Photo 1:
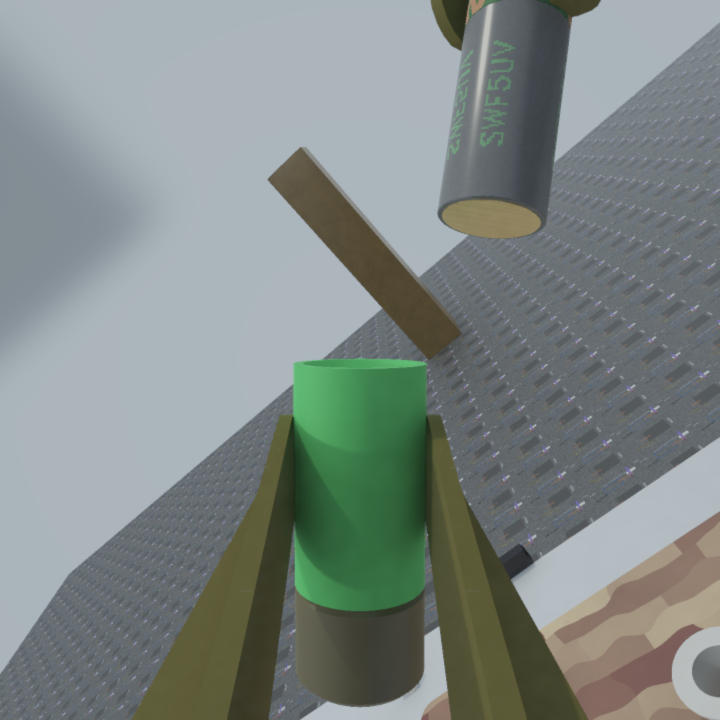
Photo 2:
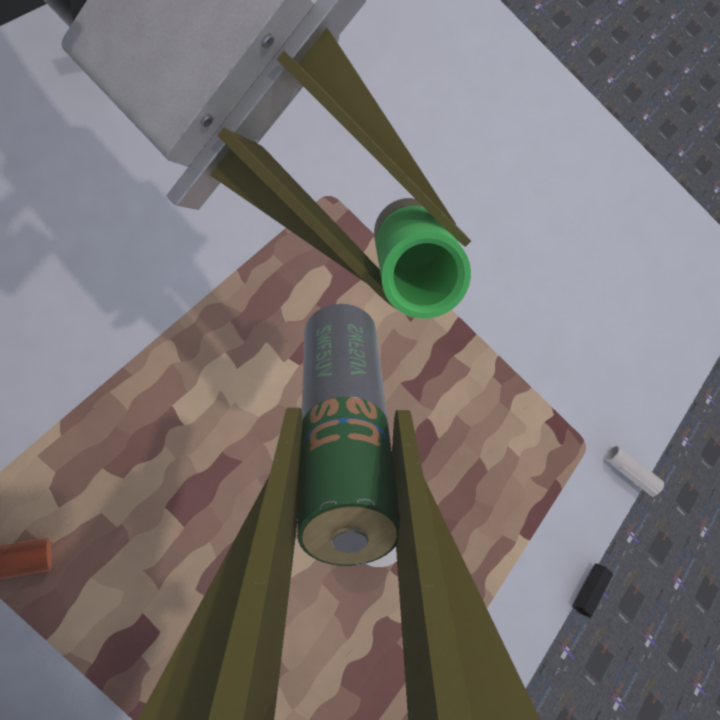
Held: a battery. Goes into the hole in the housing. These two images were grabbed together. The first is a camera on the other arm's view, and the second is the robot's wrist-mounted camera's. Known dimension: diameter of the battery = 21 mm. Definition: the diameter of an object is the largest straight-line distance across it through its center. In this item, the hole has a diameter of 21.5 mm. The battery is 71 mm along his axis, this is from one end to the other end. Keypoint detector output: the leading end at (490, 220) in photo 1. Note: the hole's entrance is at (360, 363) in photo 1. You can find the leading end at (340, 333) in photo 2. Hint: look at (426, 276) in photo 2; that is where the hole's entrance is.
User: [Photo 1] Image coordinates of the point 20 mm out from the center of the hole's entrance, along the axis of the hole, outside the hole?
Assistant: (360, 272)
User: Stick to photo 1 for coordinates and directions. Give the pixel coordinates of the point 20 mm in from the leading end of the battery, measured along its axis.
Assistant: (503, 125)
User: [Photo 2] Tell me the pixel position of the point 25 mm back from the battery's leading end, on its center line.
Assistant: (342, 389)
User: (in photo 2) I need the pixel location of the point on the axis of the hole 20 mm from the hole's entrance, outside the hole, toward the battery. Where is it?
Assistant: (434, 295)
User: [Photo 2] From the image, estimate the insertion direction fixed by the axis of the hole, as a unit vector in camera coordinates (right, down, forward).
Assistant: [-0.02, -0.40, 0.92]
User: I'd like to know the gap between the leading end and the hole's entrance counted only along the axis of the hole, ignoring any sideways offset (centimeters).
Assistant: 2.9
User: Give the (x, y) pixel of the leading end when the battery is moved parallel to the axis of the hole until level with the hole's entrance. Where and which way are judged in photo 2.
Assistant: (341, 302)
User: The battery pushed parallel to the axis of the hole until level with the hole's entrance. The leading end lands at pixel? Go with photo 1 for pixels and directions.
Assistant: (488, 368)
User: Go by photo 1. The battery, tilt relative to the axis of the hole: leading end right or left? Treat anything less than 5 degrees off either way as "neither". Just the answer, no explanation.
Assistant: Left
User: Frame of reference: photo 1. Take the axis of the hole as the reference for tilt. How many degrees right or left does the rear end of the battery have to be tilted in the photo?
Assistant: 8° left.
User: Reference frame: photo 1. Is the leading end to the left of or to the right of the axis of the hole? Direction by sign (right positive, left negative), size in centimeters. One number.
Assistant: 2.7
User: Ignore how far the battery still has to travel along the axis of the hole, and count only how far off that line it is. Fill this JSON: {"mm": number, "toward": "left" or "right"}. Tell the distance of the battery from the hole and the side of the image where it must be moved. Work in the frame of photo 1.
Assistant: {"mm": 27, "toward": "left"}
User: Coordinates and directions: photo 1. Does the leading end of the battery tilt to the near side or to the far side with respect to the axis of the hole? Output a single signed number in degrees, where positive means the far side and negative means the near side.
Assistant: -12
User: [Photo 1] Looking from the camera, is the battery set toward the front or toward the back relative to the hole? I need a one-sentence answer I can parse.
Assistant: It is set toward the front.
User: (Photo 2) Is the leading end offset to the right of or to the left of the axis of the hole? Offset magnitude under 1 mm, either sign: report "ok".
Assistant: Left
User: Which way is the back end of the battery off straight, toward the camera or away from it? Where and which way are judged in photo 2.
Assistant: Away from the camera, by 15°.
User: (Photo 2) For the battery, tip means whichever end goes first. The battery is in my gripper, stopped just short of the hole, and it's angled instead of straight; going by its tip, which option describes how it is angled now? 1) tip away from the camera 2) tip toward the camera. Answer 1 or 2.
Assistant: 2
